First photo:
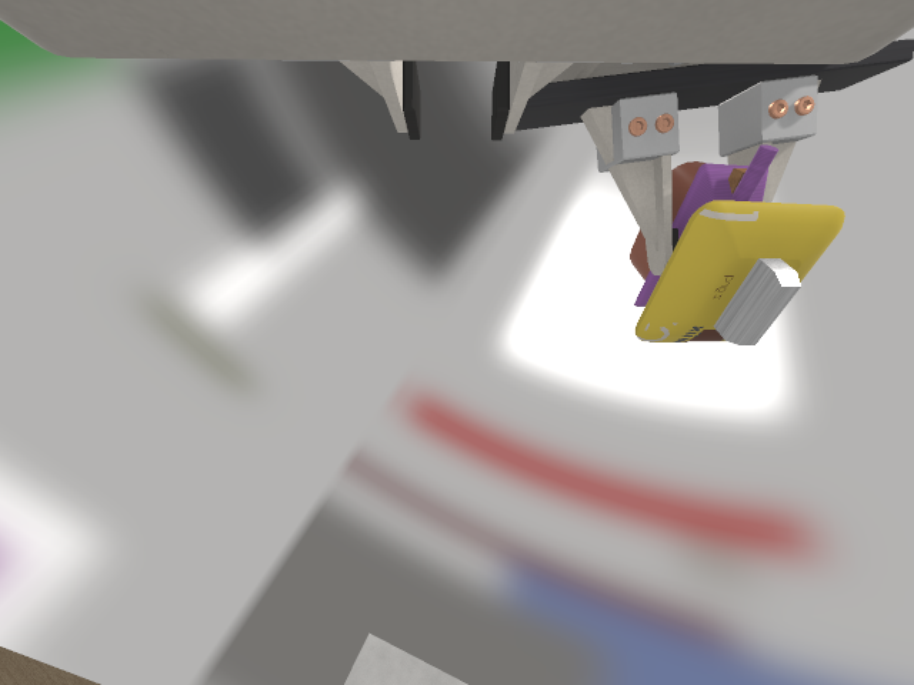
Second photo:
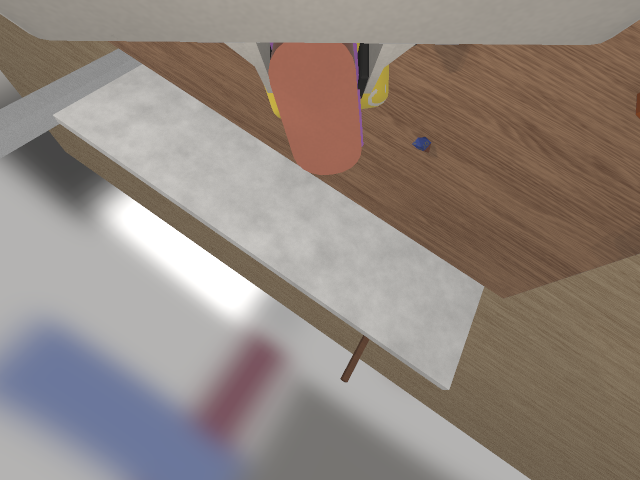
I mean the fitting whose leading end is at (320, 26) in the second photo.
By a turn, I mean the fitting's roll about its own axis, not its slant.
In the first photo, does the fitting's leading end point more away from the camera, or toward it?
Toward

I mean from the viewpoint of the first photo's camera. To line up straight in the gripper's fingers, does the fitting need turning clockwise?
No
